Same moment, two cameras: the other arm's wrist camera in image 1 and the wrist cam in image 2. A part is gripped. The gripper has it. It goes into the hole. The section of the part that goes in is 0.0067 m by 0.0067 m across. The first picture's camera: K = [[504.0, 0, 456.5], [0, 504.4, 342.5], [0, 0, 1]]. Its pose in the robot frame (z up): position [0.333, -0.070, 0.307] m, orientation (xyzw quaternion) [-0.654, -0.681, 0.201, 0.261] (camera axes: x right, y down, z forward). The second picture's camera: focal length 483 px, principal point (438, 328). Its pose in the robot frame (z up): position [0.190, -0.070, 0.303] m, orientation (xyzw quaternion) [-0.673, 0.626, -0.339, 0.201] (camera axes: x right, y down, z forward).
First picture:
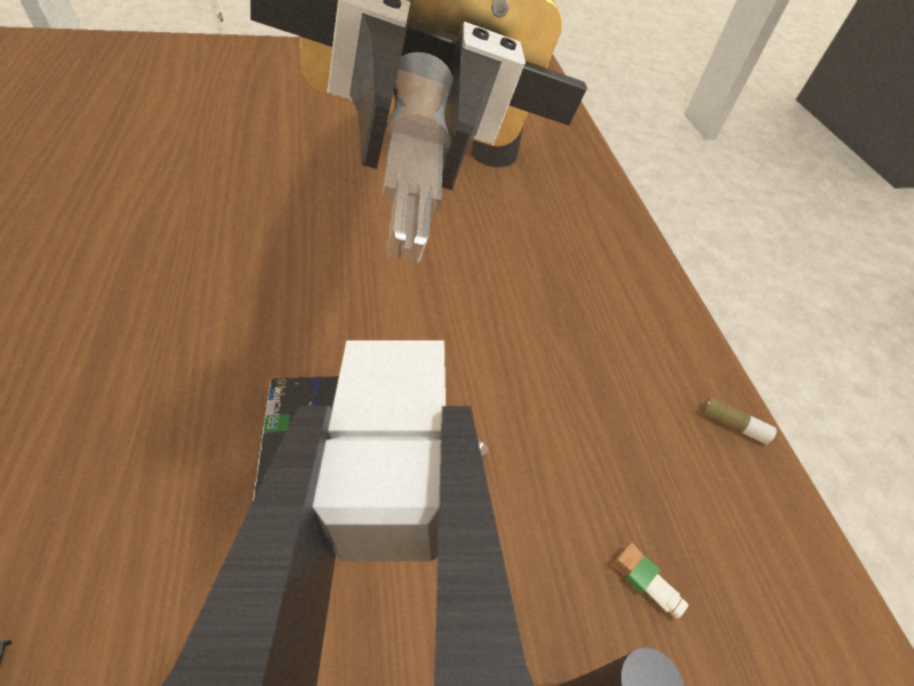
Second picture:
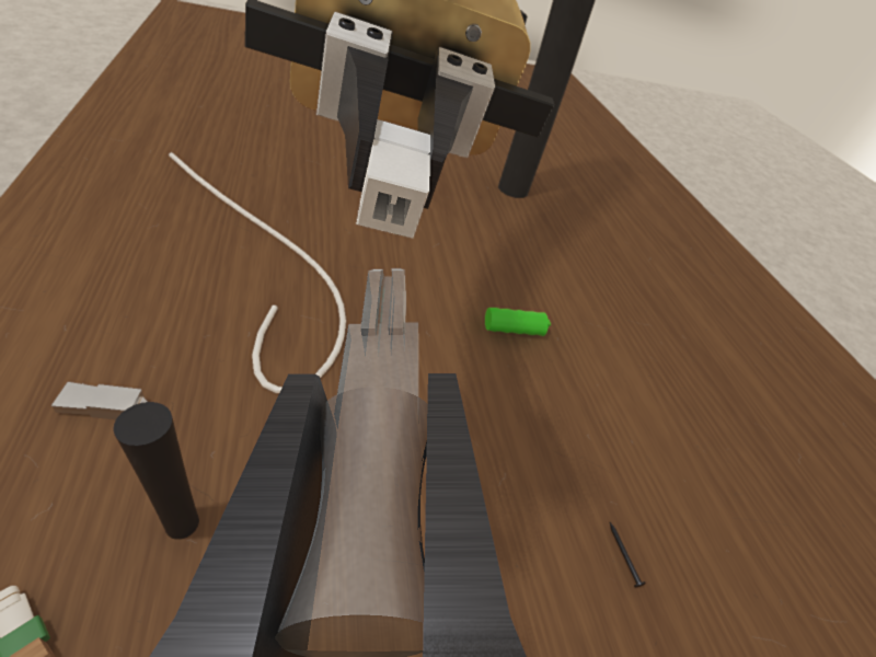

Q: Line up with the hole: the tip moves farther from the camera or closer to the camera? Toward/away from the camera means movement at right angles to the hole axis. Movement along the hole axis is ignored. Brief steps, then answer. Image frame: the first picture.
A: The first picture: tip at (406, 251), hole at (399, 370)
The second picture: tip at (388, 279), hole at (391, 209)
Let g be the gap along the axis, d the offset away from the first picture's camera, and s the offset to the right in the first picture
s ≈ -0.9 mm
In the first picture it looks 22.1 mm out along the axis: 0.77 g - 0.64 d = 22.1
In the second picture it looks 13.1 mm out along the axis: 0.59 g + 0.81 d + 0.02 s = 13.1
Solving: g = 26.3 mm, d = -2.9 mm
Answer: Farther
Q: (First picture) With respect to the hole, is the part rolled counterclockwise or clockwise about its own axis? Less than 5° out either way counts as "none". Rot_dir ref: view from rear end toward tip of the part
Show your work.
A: Across its tip, its midline runs from (393, 248) to (419, 254)
Matched to the hole, that would run from (393, 251) to (420, 251)
So it's rolled about 18° counterclockwise
Answer: Counterclockwise
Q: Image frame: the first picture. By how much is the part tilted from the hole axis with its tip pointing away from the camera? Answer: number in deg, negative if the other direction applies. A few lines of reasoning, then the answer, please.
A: Tip at (406, 251)
50 mm back along its center line: (420, 104)
If it were straight, that would be at (420, 131)
The difference has a component of 27.5 px closer to the camera
At about 4.03 px/mm, that's 27.5 / 4.03 = 6.8 mm
Its rear end leans asin(6.8 / 50) = 8° that way, so its tip points farther from the camera
Answer: 8
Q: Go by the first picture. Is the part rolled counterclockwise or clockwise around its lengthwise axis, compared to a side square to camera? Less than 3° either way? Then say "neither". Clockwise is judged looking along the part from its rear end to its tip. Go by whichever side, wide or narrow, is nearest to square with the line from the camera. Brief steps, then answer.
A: Across its tip, its midline runs from (393, 248) to (419, 254)
Square to the camera, that would run from (393, 249) to (420, 252)
So it's rolled about 9° counterclockwise
Answer: Counterclockwise
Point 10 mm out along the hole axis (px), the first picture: (404, 324)
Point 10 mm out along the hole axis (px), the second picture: (388, 236)
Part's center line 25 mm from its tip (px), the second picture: (380, 376)
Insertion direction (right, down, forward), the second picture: [0.00, -0.76, 0.65]
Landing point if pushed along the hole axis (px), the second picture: (396, 199)
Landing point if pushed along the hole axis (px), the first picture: (394, 357)
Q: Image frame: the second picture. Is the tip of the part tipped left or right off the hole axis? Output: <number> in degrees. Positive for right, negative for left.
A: -1
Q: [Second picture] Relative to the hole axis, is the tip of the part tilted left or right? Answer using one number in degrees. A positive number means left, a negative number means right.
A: 1
